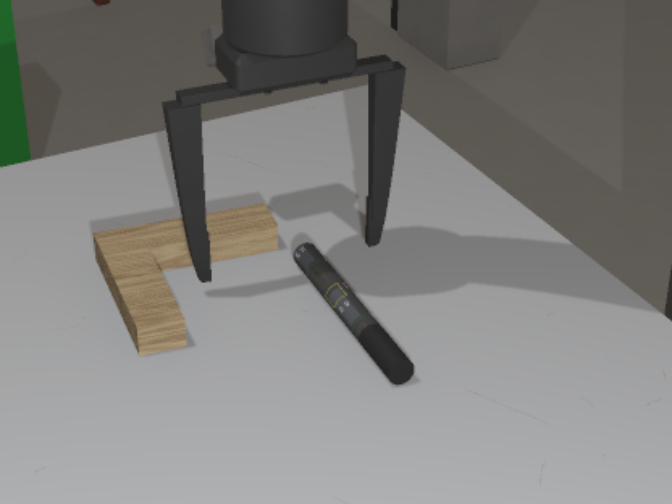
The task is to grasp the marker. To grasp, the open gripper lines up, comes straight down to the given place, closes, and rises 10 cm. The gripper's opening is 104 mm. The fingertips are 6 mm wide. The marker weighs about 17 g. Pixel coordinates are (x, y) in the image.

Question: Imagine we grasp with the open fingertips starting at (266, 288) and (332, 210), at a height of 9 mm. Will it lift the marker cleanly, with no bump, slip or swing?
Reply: No.
